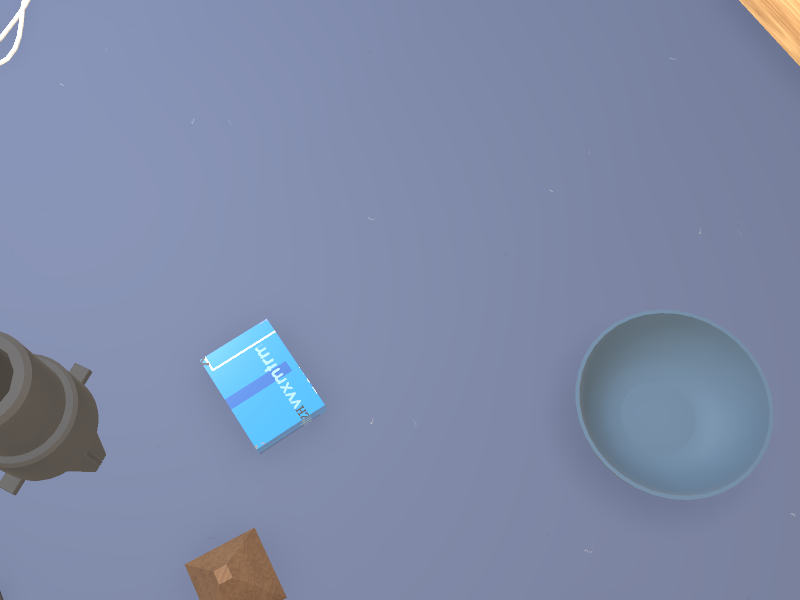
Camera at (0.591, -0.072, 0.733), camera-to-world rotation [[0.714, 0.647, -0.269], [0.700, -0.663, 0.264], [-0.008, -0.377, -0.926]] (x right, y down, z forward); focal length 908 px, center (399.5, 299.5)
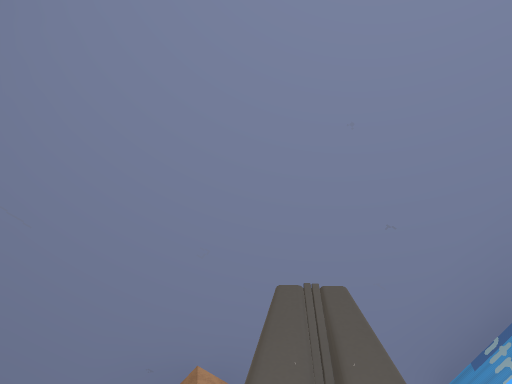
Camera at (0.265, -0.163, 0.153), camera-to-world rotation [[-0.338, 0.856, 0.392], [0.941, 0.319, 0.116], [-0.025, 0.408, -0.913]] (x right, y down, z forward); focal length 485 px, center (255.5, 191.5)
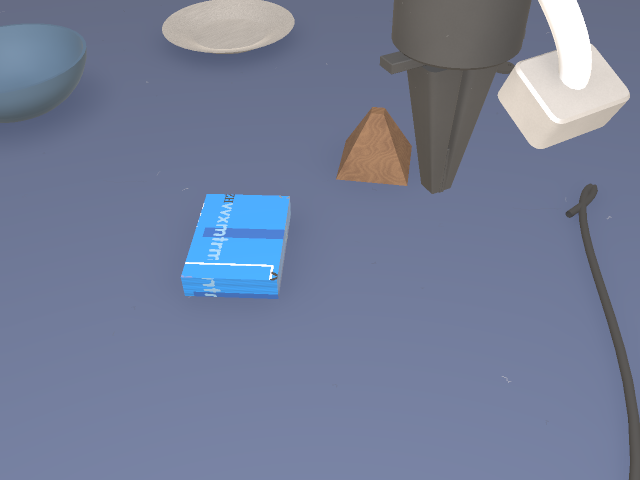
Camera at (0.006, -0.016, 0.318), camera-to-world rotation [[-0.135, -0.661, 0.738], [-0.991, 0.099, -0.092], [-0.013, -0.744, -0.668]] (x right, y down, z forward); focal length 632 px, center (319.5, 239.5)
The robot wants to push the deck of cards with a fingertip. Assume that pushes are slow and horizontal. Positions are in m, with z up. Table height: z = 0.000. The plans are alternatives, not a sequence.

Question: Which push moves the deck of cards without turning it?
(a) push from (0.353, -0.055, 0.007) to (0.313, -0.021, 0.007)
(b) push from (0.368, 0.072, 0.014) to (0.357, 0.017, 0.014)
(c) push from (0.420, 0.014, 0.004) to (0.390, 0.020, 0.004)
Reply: (b)

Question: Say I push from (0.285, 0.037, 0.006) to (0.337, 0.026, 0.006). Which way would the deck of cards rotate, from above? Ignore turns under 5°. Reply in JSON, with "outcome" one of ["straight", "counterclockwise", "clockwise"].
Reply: {"outcome": "clockwise"}

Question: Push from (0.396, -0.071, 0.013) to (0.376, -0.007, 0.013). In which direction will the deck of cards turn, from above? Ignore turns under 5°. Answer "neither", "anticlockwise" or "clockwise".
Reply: anticlockwise

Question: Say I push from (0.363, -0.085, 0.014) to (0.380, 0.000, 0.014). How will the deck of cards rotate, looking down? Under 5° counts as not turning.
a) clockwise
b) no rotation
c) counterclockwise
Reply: c

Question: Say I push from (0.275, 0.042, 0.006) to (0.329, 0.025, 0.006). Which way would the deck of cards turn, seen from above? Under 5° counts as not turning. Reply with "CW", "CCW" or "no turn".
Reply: CW

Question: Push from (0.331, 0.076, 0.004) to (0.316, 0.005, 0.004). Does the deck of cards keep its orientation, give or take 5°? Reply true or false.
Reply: false

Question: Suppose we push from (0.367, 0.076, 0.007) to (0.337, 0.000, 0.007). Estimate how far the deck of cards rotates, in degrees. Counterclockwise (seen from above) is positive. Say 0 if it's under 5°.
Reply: 35

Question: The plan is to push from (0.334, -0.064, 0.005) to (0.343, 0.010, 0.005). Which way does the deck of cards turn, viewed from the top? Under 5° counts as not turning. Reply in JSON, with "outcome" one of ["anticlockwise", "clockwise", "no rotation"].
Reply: {"outcome": "clockwise"}

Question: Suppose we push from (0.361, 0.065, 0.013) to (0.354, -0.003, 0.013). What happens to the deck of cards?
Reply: It slides along with almost no turn.
